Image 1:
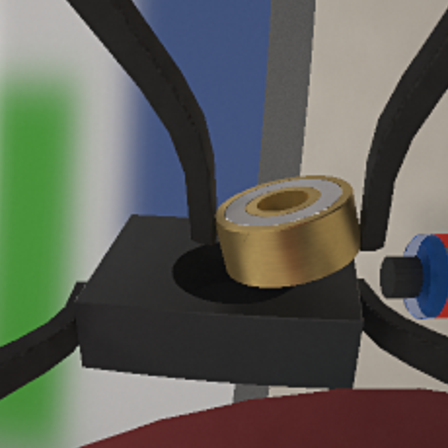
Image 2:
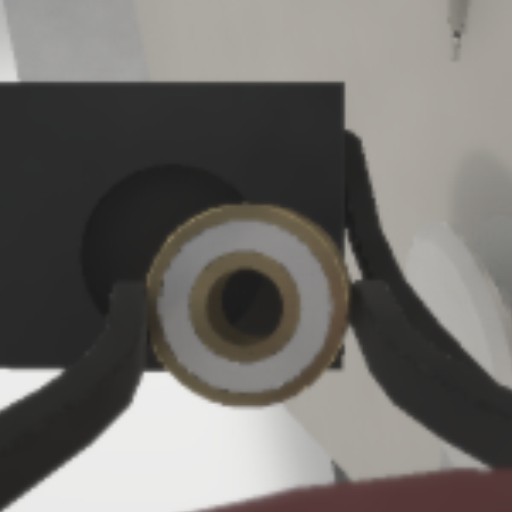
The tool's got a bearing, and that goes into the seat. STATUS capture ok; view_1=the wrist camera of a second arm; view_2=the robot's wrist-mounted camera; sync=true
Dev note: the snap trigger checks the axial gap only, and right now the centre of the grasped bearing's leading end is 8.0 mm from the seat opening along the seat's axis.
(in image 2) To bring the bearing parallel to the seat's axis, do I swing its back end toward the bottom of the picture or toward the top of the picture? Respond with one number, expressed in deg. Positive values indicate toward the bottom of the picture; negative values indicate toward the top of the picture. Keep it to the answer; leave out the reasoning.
2
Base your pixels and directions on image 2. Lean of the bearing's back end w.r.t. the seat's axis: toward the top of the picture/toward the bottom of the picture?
Up
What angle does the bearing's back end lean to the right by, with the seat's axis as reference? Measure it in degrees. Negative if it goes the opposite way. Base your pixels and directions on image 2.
-13
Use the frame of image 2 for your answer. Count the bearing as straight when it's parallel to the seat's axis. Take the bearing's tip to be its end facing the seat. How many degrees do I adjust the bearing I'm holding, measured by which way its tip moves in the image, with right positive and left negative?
-13°
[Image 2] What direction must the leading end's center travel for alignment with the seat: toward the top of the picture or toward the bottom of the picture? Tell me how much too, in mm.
6.0 mm up
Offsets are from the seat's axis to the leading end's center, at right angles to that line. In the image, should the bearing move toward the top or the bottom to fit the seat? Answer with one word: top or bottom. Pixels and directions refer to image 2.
top
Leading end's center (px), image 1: (293, 252)
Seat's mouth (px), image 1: (236, 269)
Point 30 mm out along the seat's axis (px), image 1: (236, 140)
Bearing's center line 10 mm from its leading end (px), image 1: (284, 208)
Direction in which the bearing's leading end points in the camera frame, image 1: [0.26, 0.94, 0.22]
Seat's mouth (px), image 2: (173, 256)
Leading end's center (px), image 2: (256, 300)
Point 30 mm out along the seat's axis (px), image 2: (172, 274)
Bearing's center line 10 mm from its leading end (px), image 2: (246, 306)
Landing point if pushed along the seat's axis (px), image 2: (252, 294)
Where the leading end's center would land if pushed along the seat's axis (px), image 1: (291, 286)
